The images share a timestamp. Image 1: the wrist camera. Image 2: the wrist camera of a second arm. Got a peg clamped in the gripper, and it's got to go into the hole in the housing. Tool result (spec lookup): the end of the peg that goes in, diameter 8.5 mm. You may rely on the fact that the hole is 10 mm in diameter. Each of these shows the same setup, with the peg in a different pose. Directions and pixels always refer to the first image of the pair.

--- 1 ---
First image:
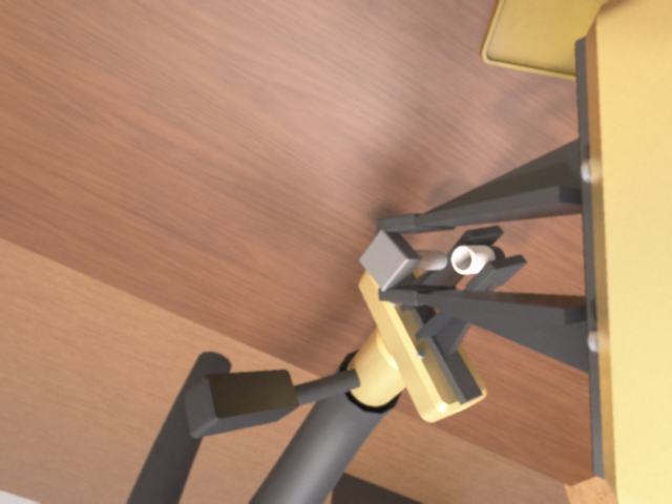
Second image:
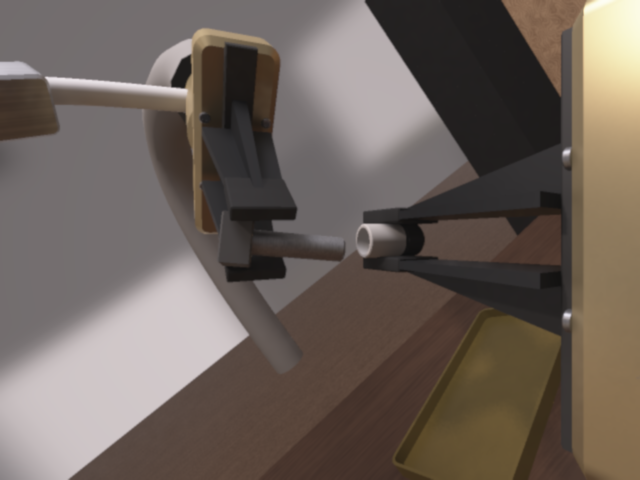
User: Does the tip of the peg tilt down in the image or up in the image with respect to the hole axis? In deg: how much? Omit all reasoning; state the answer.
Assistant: down, 1°
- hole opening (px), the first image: (462, 259)

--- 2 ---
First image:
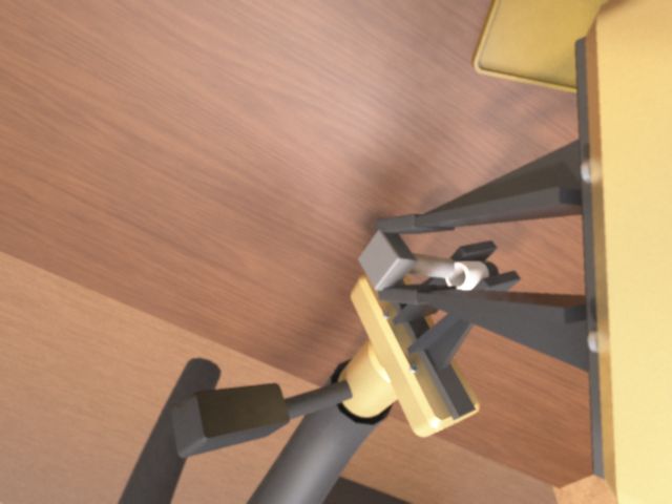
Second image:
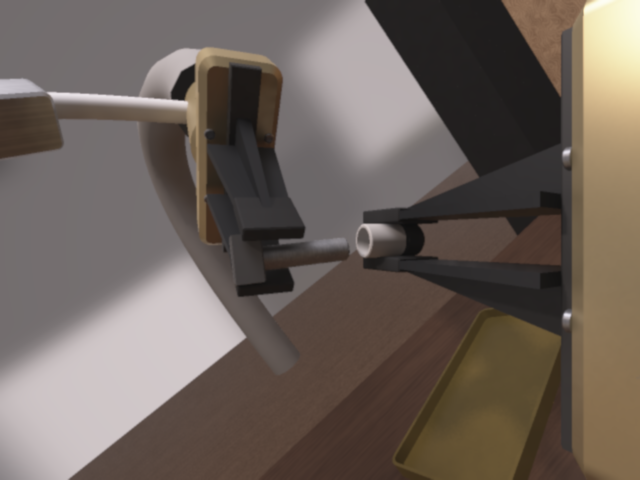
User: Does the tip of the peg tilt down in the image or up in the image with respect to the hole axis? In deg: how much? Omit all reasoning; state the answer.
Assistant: down, 6°
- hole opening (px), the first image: (456, 276)
